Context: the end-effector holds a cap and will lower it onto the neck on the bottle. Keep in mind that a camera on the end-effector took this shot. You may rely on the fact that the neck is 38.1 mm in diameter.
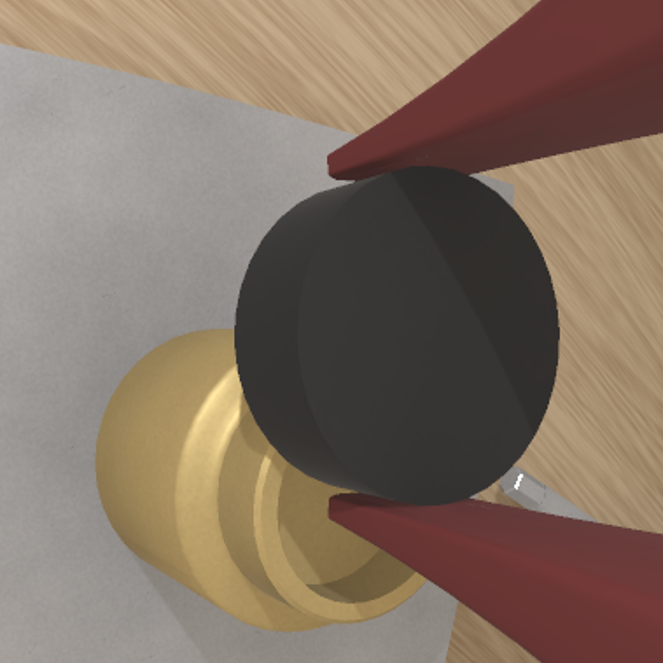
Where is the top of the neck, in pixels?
(368, 500)
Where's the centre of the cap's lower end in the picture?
(368, 337)
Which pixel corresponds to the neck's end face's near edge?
(263, 488)
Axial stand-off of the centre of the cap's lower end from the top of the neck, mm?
3.2 mm
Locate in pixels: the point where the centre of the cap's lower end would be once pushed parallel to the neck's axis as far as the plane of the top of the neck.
(355, 336)
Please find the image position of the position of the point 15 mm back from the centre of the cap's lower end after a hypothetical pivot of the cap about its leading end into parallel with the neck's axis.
(433, 338)
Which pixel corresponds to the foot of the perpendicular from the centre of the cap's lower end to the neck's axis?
(380, 504)
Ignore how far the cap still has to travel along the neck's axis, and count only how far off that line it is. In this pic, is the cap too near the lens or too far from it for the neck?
Too near
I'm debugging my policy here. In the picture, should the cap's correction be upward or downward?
Downward
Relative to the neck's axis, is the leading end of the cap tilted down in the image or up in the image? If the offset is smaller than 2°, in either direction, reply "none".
none
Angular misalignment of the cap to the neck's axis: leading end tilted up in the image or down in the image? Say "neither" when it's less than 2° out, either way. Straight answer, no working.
neither
